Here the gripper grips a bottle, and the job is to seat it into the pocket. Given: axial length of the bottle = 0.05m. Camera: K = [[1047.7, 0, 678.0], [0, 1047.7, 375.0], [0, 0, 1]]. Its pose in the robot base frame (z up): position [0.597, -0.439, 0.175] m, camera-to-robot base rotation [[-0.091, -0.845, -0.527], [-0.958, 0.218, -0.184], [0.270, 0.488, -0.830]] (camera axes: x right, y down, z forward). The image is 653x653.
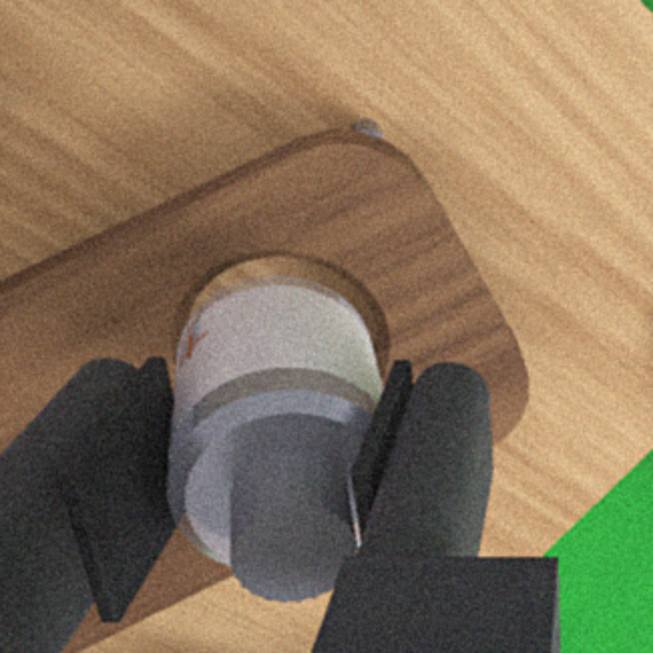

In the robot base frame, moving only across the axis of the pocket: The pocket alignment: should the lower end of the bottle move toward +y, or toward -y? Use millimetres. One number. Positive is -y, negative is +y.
-0.9
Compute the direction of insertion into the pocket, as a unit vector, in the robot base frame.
[0.00, 0.00, -1.00]
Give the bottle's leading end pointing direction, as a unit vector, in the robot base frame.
[0.01, 0.08, -1.00]
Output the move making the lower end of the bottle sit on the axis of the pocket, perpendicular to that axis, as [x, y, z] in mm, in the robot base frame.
[-4.9, 0.9, 0.0]
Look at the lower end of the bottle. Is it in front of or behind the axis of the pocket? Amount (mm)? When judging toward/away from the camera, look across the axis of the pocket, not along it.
In front, 4.9 mm
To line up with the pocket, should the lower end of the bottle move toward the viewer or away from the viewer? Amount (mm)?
Away, 4.9 mm
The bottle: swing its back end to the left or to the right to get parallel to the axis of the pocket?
Left
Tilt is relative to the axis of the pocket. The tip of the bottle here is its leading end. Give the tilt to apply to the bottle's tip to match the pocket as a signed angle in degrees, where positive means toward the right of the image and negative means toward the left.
+5°
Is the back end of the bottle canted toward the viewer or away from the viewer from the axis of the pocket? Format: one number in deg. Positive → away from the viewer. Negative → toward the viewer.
-1
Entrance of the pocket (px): x=283, y=345
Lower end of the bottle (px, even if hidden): x=277, y=352
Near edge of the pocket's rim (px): x=291, y=263
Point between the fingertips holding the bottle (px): x=292, y=428
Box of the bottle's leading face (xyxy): [193, 283, 356, 418]
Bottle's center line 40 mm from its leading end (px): x=291, y=505
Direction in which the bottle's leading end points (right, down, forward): [-0.35, -0.47, 0.81]
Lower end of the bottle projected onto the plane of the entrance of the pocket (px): x=281, y=318
